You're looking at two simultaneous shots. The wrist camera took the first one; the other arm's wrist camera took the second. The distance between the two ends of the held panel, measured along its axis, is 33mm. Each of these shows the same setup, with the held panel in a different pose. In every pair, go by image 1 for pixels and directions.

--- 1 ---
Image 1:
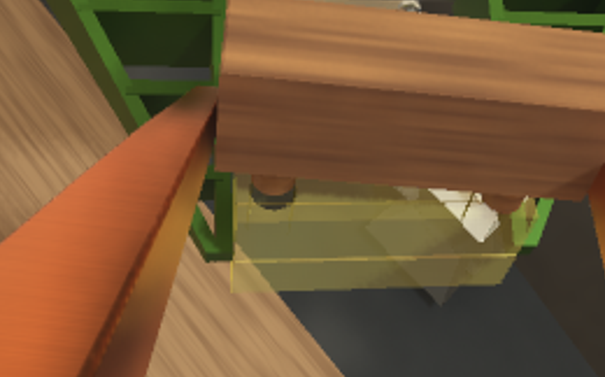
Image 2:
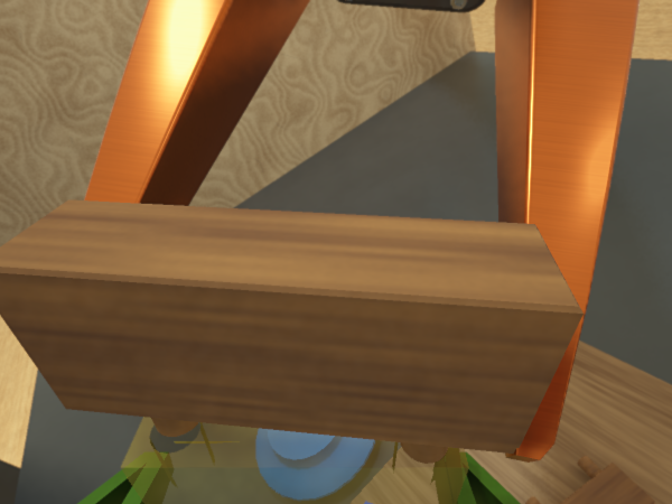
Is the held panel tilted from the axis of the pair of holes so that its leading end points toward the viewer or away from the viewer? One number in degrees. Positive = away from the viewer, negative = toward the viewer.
0
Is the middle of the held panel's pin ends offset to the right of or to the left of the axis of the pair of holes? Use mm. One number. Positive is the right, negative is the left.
0.0
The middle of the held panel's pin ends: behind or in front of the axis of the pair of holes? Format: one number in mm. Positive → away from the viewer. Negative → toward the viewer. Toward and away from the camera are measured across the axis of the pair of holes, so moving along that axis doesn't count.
0.0
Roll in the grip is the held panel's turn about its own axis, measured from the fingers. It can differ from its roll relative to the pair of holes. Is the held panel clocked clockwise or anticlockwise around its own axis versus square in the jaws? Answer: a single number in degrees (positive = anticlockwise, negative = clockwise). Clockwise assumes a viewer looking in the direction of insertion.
5
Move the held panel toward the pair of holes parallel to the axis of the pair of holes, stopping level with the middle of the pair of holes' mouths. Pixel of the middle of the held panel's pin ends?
(388, 188)

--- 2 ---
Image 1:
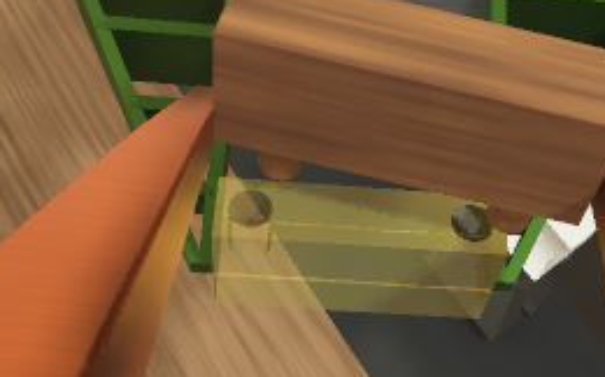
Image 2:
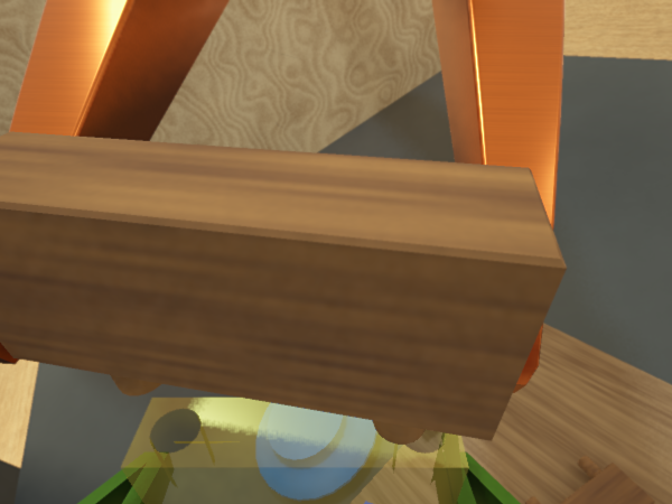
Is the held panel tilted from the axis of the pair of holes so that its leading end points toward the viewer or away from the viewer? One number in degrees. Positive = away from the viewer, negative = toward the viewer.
-3
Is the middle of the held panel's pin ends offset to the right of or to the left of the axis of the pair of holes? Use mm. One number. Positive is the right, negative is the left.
3.9
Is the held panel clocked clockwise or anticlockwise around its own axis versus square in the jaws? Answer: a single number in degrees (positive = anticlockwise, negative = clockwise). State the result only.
-7
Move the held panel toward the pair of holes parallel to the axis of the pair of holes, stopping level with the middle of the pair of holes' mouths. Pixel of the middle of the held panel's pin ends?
(387, 217)
